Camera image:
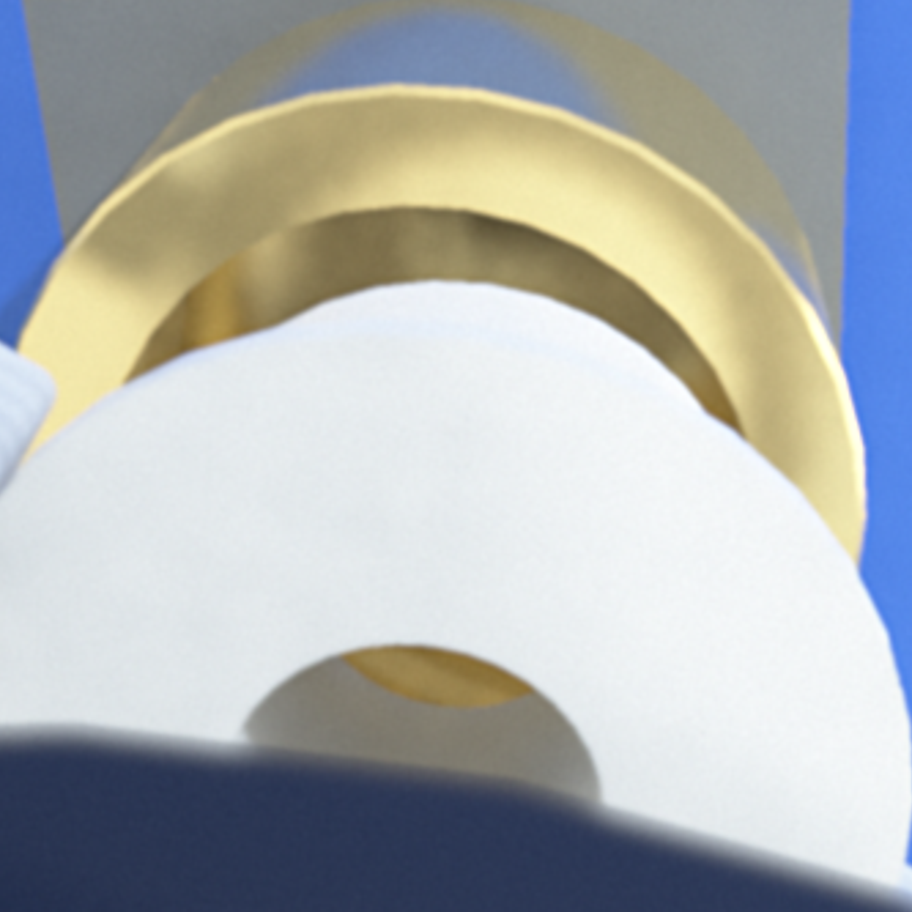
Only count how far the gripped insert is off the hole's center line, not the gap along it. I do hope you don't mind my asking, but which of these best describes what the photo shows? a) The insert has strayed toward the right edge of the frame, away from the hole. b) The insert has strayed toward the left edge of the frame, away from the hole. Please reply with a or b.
a
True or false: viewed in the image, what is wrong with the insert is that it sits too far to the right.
True
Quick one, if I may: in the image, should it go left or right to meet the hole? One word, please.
left
